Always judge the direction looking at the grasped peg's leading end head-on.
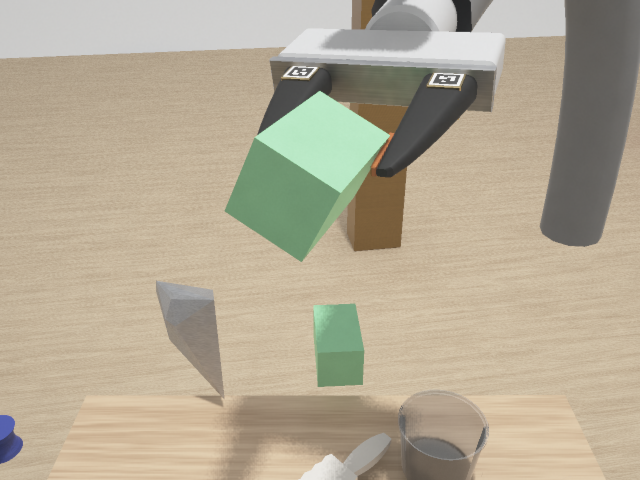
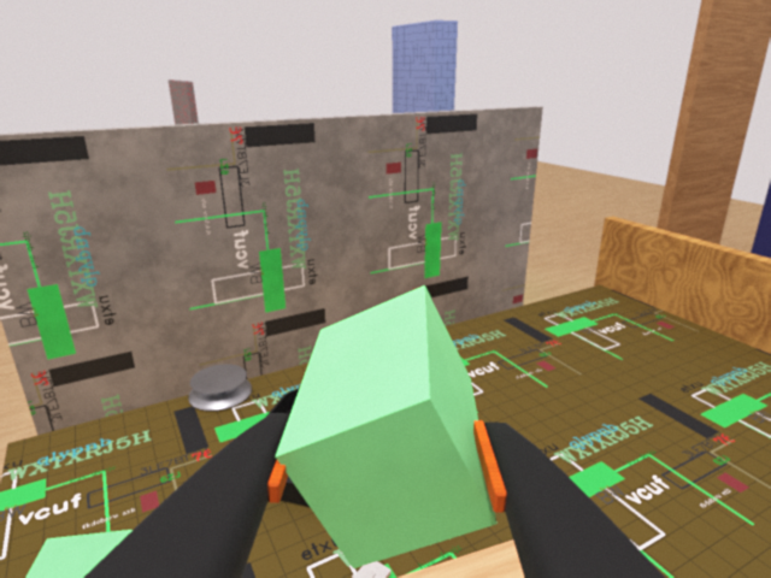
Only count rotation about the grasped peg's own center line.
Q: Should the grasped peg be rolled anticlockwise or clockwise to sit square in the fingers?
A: anticlockwise
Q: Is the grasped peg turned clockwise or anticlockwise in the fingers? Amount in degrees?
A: clockwise, 28.2 degrees
